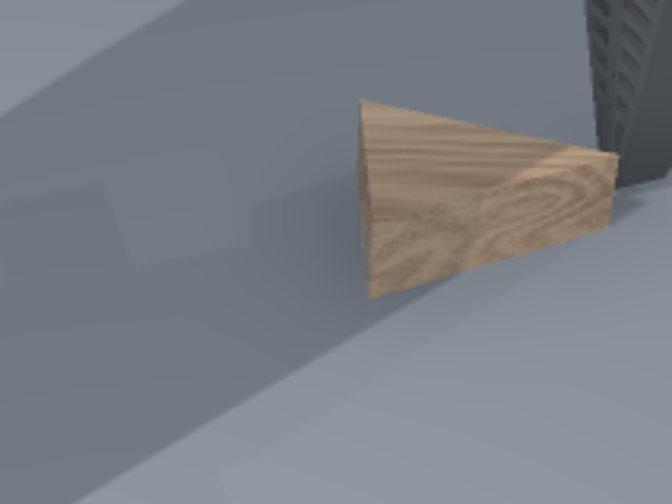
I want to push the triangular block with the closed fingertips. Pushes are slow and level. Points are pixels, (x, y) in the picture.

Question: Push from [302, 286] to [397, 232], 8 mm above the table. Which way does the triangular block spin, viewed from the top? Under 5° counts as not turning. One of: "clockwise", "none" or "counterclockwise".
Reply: counterclockwise
